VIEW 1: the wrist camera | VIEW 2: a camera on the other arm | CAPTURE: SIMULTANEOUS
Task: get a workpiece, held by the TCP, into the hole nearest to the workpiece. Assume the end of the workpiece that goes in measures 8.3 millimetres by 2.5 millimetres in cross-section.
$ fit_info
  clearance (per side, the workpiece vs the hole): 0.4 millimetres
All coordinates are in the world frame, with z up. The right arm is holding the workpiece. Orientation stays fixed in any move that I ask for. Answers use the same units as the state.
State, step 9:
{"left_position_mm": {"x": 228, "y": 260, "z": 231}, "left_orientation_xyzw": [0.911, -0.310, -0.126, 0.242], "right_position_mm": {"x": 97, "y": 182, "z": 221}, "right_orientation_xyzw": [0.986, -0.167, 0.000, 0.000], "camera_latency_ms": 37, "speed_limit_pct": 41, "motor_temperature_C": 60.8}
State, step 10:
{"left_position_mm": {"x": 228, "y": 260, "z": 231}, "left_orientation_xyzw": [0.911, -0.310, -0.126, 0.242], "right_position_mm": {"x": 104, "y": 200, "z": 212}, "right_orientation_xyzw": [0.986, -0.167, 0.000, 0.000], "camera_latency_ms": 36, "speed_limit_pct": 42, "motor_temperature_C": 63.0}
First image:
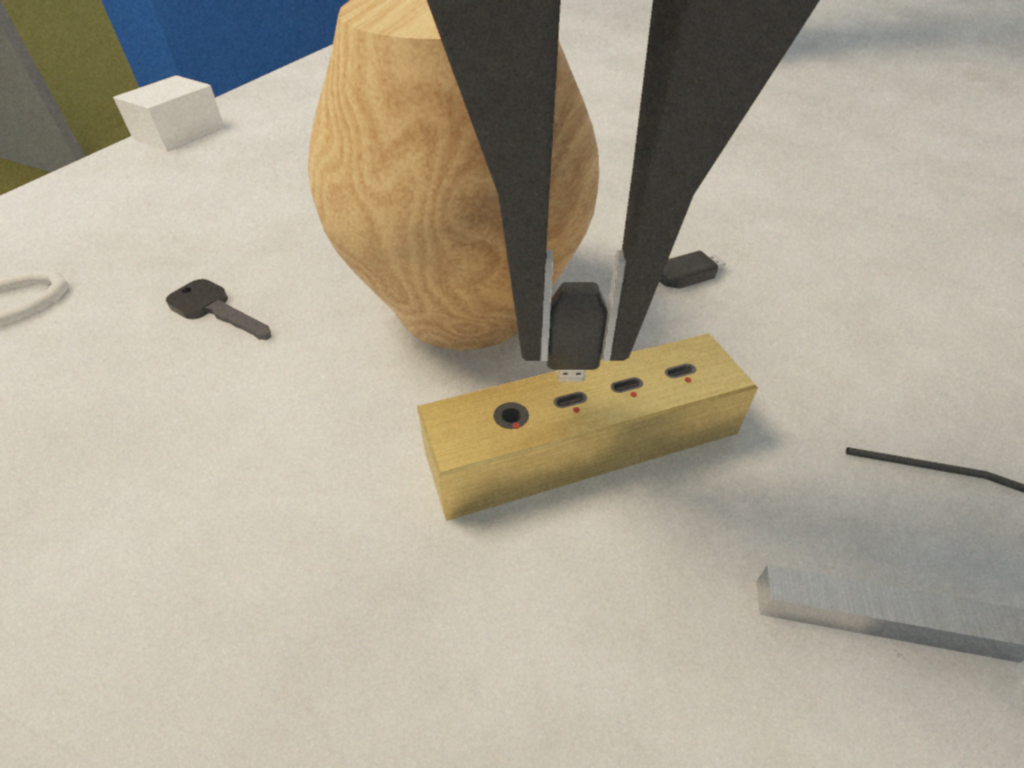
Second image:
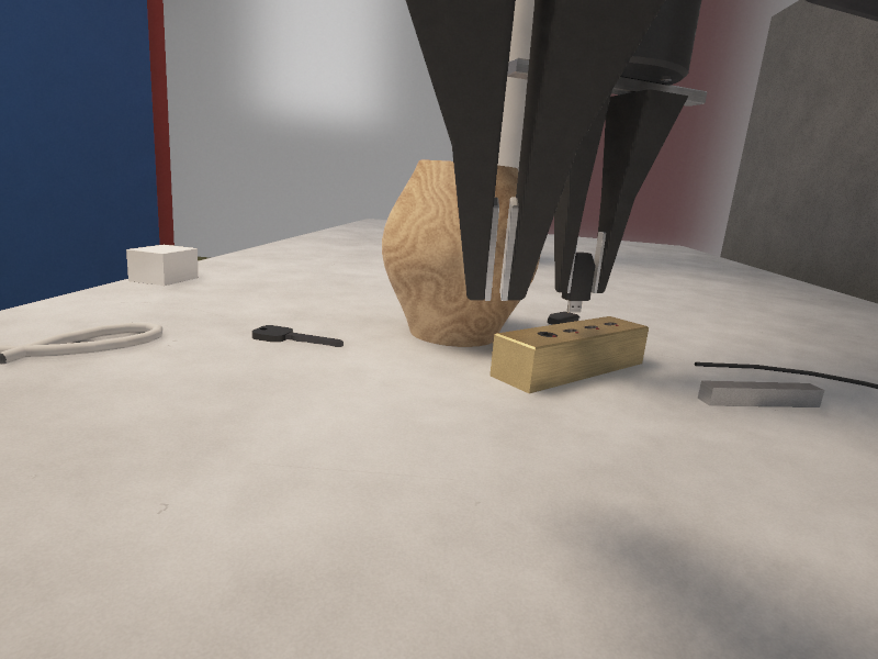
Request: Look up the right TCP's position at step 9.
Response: {"x": 97, "y": 182, "z": 221}
